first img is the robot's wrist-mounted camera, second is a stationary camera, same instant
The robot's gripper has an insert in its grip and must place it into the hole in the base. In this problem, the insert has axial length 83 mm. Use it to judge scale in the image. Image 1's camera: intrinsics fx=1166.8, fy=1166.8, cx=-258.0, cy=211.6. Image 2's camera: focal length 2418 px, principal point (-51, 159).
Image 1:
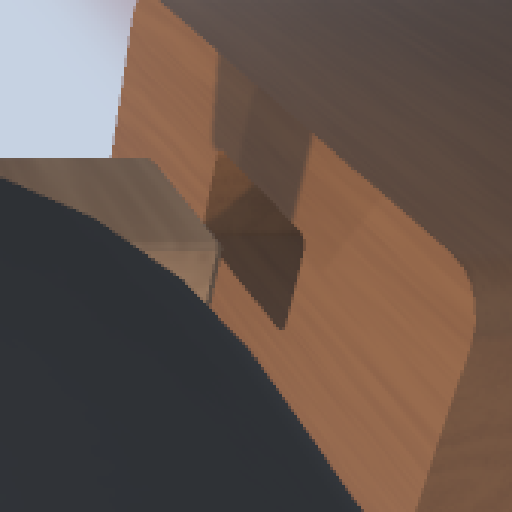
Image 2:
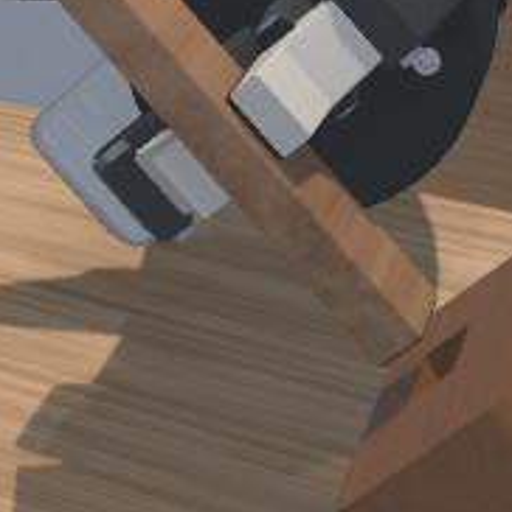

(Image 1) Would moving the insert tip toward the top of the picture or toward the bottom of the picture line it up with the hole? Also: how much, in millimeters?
Up, 0.2 mm

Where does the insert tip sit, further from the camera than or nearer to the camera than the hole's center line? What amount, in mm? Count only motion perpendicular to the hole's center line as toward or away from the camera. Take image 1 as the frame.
Further, 0.2 mm

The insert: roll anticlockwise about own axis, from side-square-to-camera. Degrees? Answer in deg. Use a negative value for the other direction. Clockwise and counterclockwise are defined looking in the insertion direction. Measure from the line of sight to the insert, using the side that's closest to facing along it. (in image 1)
-28.0

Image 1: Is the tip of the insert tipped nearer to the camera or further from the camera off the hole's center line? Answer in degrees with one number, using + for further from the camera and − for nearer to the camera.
0.0

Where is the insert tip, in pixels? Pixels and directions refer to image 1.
(181, 237)

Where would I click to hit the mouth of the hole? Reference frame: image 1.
(249, 235)

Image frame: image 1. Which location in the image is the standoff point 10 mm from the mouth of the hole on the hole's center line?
(148, 235)

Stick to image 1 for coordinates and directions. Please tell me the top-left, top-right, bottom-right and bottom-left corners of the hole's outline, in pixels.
(218, 146), (306, 238), (283, 335), (201, 232)

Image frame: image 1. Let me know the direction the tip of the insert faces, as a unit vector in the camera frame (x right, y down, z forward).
[1.00, -0.01, 0.01]

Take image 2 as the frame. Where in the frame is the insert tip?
(412, 332)

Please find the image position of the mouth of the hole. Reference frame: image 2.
(437, 363)

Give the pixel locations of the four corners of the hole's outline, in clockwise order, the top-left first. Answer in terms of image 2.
(423, 356), (469, 323), (452, 371), (404, 405)

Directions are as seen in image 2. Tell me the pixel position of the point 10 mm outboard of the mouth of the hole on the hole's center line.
(397, 318)

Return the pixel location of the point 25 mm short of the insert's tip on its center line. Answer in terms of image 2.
(313, 220)

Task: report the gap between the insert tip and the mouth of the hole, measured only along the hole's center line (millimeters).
6.7 mm

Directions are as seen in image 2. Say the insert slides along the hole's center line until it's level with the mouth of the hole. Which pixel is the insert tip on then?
(438, 362)

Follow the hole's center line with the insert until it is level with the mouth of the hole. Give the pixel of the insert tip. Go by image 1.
(248, 237)
